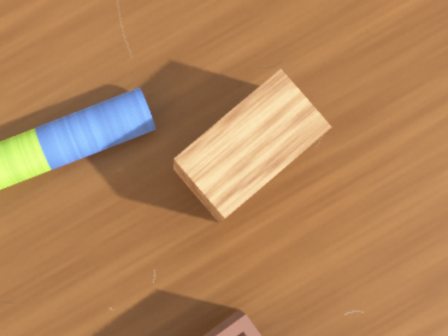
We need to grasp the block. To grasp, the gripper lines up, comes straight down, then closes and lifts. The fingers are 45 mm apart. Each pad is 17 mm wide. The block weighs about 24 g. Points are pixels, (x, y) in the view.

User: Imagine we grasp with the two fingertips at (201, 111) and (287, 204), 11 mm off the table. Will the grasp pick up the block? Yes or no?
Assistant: Yes
